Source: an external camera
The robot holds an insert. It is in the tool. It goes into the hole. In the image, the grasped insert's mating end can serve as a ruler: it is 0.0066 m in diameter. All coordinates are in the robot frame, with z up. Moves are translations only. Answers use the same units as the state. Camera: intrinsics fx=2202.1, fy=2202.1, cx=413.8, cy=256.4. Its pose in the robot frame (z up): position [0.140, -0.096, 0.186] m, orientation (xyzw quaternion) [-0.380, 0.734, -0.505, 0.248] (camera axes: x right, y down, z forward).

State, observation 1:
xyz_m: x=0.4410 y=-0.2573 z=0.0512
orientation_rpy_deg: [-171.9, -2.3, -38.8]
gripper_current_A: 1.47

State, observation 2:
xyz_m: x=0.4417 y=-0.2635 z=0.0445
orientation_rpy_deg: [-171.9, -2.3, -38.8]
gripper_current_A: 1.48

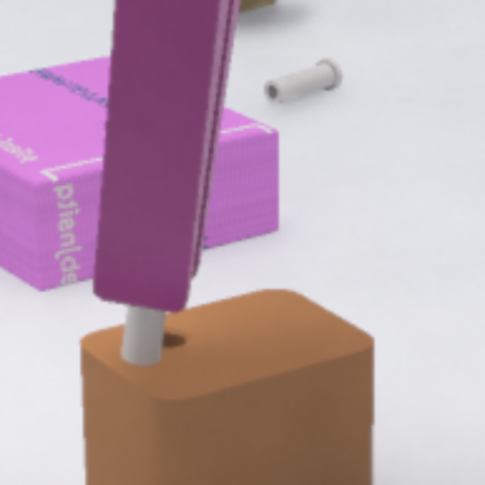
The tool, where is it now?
x=0.4417 y=-0.2635 z=0.0445

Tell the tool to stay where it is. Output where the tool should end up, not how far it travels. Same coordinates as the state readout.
x=0.4417 y=-0.2635 z=0.0445

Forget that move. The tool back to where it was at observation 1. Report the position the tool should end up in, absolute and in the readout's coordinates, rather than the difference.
x=0.4410 y=-0.2573 z=0.0512
